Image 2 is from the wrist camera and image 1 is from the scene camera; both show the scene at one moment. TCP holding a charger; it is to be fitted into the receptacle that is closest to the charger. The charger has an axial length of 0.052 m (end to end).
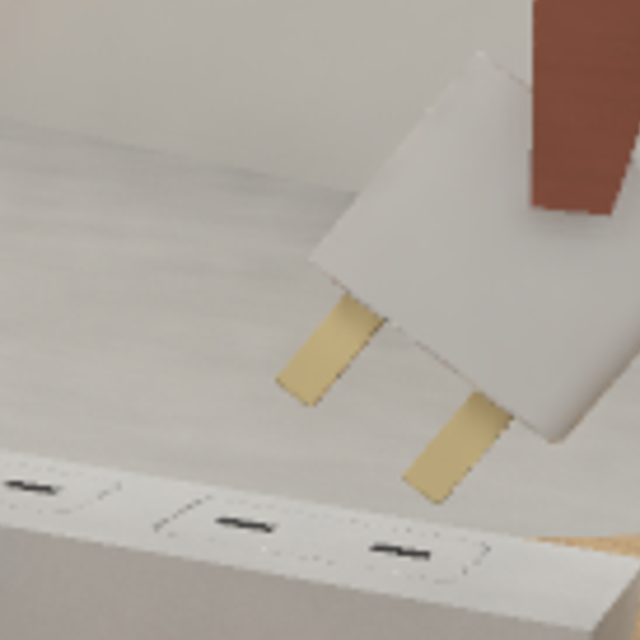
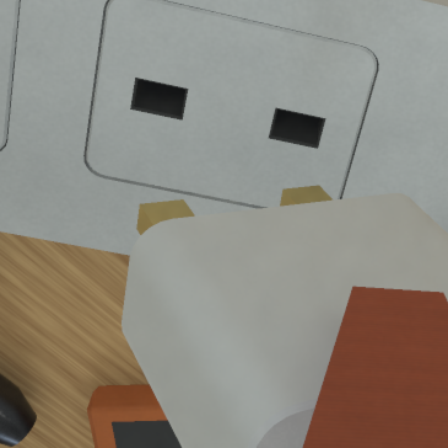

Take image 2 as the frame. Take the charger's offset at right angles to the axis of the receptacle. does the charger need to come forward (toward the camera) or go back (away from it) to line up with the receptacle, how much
forward, 5.8 mm
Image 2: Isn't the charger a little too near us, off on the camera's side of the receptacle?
No
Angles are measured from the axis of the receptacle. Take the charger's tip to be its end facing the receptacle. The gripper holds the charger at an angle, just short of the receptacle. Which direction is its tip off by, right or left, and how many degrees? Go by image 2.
Left, 29 degrees
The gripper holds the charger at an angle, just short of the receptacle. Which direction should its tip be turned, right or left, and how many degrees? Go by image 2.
Right, 29 degrees
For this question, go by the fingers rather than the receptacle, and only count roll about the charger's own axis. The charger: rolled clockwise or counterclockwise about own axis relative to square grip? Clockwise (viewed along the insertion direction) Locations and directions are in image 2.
Clockwise
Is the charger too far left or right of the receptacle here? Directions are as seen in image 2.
right
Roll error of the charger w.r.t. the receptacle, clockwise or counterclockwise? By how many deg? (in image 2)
1 degree counterclockwise
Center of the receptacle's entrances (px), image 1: (322, 537)
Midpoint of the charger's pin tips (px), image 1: (356, 443)
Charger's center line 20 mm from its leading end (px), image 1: (450, 330)
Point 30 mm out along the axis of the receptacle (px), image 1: (354, 333)
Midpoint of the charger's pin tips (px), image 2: (231, 204)
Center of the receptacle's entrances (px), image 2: (228, 113)
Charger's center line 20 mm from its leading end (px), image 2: (290, 278)
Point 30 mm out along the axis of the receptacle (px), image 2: (197, 227)
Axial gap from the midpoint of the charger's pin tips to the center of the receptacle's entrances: 15.4 mm
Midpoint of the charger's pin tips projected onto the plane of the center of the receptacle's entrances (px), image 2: (244, 149)
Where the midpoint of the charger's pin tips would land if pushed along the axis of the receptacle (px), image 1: (339, 548)
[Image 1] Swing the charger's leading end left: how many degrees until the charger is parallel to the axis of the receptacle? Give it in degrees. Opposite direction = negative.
-30
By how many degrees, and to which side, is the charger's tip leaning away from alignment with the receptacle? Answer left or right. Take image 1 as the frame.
30 degrees, left
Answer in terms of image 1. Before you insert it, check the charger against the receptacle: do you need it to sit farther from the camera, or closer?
Farther
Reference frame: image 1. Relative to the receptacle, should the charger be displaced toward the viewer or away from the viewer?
Away from the viewer
